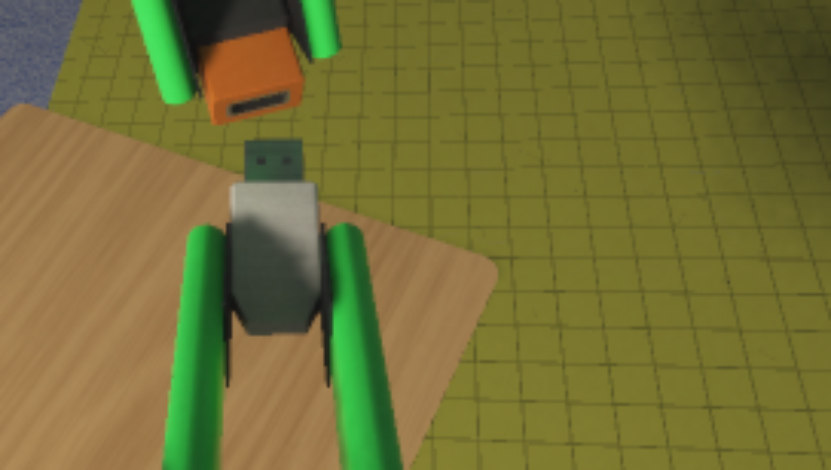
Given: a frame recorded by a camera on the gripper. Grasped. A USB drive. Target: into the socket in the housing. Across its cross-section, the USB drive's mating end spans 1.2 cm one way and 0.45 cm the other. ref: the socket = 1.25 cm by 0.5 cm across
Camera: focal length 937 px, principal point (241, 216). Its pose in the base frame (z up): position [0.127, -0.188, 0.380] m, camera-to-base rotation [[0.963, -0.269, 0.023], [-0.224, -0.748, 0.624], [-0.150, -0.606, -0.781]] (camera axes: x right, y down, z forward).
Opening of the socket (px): (258, 103)
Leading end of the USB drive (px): (273, 145)
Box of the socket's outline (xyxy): [230, 91, 286, 115]
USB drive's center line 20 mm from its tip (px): (275, 225)
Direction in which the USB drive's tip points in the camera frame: [0.00, -0.83, 0.56]
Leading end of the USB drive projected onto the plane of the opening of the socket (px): (257, 94)
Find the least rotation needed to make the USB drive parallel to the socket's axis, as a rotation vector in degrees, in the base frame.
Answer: [15, -5, 13]
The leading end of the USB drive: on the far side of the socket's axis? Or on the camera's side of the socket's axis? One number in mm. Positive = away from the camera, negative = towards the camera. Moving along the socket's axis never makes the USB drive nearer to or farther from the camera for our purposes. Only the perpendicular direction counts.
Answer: -4.3
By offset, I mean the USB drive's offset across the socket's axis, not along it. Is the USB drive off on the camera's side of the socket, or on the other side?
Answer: the camera's side
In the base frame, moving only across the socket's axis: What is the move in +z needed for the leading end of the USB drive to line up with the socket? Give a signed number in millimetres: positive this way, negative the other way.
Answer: -4.0
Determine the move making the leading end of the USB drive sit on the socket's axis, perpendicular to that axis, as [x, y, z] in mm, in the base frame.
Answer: [-0.1, 1.4, -4.0]
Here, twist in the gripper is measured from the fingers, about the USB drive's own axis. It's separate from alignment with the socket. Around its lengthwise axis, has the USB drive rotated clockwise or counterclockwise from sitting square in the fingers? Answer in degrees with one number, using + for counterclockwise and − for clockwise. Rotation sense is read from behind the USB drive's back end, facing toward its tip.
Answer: 0
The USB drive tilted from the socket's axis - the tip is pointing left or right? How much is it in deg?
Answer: 13 deg right
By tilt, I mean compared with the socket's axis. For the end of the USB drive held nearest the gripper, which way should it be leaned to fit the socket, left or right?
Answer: right
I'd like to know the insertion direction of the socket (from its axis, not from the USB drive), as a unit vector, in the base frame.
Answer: [0.00, 0.94, 0.34]
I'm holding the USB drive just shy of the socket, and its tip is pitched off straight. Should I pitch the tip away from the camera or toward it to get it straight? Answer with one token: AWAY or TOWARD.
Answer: TOWARD
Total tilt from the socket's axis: 21 deg
